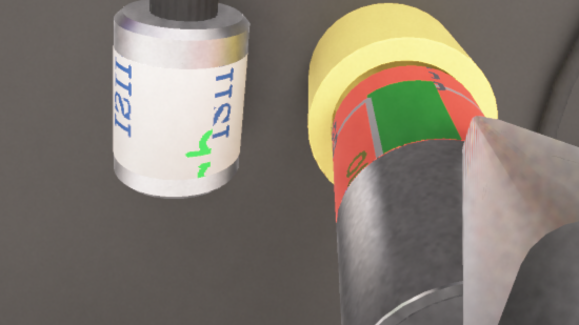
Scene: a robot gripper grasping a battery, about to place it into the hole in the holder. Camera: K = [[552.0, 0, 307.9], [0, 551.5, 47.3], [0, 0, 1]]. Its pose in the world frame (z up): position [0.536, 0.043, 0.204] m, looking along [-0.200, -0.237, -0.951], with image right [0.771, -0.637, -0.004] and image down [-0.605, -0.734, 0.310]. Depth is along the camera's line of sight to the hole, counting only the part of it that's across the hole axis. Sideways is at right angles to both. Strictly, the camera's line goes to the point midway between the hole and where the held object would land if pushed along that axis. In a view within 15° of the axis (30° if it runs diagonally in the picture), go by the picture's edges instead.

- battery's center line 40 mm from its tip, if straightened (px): (450, 256)
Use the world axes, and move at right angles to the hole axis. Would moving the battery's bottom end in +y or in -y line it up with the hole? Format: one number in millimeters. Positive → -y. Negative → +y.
3.7
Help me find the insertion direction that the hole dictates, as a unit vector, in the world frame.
[0.00, 0.00, -1.00]
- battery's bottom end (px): (406, 134)
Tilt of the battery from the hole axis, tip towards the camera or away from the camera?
towards
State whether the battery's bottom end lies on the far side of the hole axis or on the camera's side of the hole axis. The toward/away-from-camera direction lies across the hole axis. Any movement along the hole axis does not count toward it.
camera's side
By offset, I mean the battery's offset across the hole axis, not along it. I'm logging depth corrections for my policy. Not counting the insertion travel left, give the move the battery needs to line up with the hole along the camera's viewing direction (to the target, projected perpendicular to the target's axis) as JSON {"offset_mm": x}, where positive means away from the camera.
{"offset_mm": 4.0}
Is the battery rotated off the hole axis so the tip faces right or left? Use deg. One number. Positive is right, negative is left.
1
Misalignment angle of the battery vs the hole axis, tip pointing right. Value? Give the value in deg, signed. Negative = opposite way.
1
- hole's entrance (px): (402, 128)
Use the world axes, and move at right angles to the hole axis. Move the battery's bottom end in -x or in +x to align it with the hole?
-x
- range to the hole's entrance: 13.6 cm
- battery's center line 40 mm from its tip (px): (446, 263)
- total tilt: 2 degrees
